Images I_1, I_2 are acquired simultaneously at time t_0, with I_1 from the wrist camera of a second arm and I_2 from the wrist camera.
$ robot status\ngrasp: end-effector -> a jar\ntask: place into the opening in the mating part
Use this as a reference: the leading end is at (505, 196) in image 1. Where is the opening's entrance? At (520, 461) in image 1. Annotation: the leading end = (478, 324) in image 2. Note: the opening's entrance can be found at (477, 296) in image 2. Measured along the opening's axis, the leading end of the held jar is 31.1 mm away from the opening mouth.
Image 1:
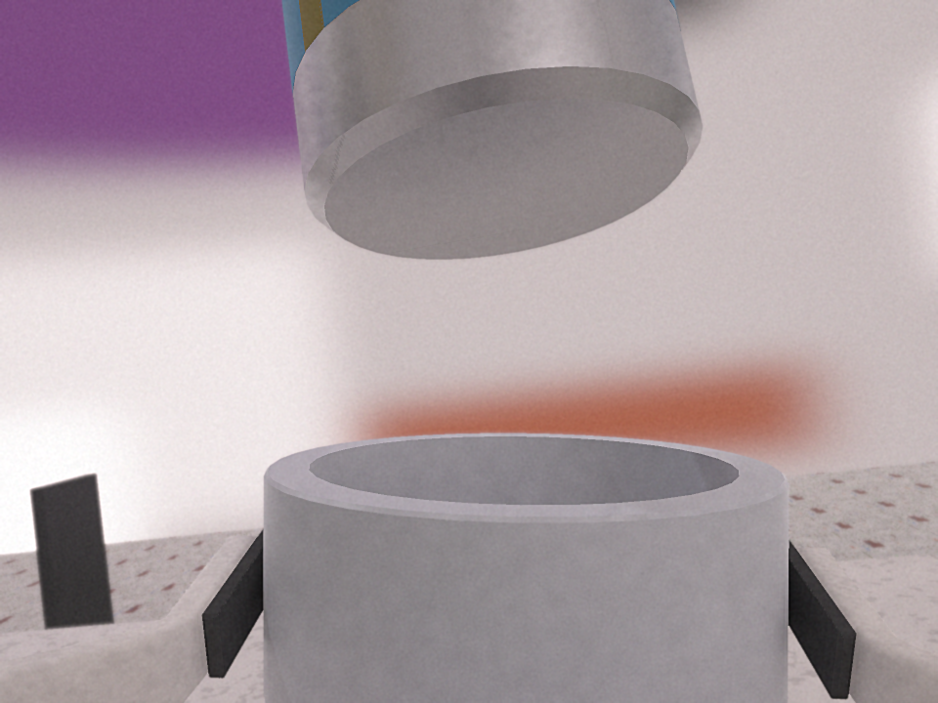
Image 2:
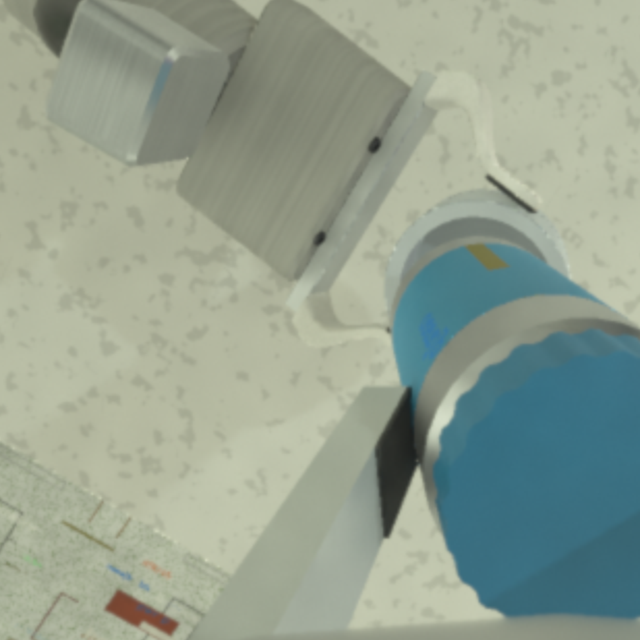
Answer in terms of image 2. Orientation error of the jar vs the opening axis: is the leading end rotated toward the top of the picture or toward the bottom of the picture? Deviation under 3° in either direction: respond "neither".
neither
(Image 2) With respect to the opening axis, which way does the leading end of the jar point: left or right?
left
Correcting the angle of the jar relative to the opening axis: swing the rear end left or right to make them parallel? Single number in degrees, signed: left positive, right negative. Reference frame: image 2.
15
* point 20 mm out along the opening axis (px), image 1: (520, 288)
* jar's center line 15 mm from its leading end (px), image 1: (486, 83)
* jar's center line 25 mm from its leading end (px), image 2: (495, 349)
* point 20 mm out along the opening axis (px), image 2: (470, 313)
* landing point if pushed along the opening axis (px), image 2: (488, 297)
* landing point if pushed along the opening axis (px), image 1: (504, 457)
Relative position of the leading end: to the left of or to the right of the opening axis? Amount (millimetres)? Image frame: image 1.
1.8 mm left
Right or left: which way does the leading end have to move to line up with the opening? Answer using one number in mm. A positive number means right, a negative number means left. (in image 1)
1.8
